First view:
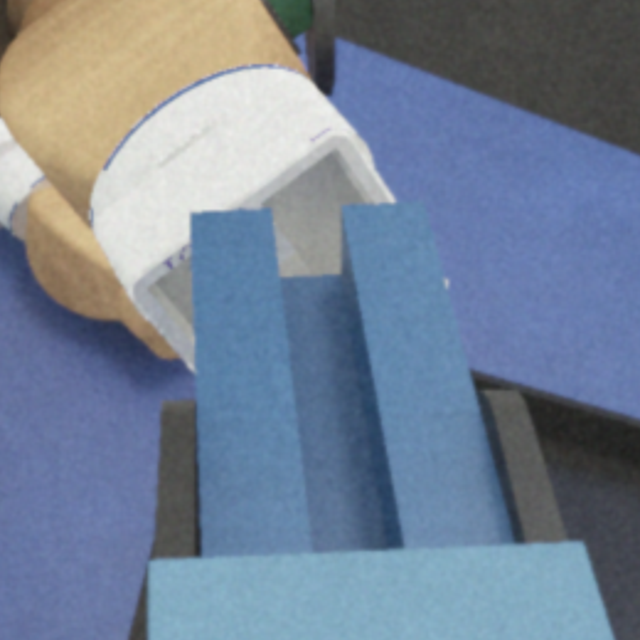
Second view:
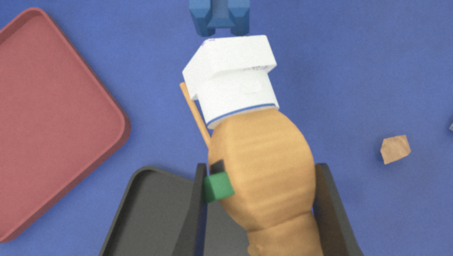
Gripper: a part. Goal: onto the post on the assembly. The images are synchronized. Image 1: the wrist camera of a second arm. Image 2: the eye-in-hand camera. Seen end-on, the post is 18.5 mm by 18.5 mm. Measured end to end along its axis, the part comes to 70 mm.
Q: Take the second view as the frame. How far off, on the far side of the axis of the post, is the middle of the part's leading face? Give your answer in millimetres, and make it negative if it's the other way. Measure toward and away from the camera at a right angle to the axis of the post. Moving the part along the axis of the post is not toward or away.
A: 4.9
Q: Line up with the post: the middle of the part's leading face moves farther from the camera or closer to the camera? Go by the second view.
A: closer
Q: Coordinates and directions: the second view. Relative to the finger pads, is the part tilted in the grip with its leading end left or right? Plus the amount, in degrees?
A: left, 18°
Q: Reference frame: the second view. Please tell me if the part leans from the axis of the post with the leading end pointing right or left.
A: left
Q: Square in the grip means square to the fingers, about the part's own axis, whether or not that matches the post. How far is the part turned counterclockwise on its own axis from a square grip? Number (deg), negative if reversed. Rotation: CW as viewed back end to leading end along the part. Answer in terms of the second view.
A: -28
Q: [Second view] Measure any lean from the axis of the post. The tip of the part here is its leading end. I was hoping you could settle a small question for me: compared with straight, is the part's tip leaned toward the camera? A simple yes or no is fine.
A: No
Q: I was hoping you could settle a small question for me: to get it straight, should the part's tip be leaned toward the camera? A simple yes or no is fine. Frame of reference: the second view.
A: Yes
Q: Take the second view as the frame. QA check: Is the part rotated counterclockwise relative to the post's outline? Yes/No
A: No
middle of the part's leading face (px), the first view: (295, 290)
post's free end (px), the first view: (304, 289)
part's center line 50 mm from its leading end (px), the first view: (125, 51)
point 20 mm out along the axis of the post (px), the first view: (287, 168)
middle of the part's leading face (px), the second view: (222, 54)
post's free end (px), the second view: (221, 27)
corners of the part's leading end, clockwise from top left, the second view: (205, 38), (267, 34), (236, 66), (180, 72)
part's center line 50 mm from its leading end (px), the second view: (271, 197)
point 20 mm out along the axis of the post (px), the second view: (220, 86)
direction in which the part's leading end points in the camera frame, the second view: [-0.30, -0.93, 0.19]
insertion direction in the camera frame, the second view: [0.00, -0.99, 0.17]
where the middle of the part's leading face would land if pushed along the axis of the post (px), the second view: (222, 33)
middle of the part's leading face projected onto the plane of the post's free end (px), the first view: (301, 339)
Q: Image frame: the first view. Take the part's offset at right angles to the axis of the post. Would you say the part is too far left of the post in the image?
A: Yes
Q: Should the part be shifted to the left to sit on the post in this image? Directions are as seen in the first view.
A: No
